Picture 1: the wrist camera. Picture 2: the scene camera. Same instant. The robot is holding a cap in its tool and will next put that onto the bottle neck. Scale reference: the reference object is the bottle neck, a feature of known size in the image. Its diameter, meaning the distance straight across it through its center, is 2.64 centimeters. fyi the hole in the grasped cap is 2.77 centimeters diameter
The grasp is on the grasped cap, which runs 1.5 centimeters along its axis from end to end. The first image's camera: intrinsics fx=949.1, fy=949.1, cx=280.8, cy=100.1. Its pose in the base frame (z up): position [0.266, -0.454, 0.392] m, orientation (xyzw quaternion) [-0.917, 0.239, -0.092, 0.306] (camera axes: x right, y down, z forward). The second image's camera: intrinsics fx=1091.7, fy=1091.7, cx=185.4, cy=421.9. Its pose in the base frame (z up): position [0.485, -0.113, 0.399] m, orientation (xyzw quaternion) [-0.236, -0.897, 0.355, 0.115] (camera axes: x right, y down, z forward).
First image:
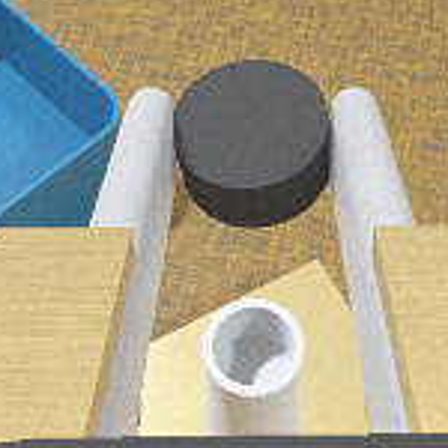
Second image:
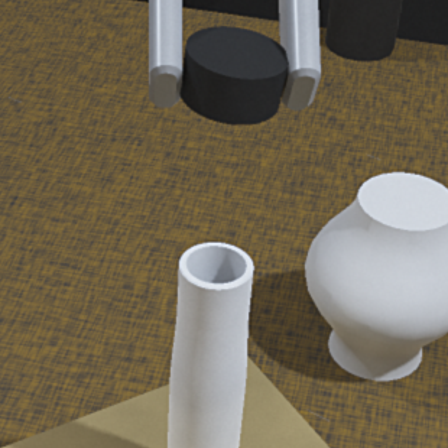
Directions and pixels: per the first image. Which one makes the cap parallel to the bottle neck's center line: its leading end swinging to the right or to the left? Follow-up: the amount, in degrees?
left, 5.7 deg

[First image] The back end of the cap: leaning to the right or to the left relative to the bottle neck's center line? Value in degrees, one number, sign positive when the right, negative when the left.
-5.7

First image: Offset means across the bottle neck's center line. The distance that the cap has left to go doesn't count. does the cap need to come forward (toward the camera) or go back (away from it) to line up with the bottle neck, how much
forward, 9.5 mm

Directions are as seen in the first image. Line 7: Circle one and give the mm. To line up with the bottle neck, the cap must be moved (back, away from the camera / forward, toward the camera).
Forward, toward the camera, 9.5 mm
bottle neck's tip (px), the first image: (253, 345)
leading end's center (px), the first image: (257, 163)
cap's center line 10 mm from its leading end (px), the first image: (252, 135)
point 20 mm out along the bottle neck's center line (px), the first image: (253, 312)
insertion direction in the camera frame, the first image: [-0.02, 0.60, 0.80]
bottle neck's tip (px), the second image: (216, 264)
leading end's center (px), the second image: (229, 98)
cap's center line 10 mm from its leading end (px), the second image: (234, 67)
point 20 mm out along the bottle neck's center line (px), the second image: (219, 217)
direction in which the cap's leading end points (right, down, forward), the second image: [-0.14, 0.69, 0.71]
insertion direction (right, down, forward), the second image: [-0.04, 0.69, 0.72]
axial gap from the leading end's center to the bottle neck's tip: 70.6 mm
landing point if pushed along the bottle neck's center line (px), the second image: (215, 281)
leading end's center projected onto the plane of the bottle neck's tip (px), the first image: (256, 311)
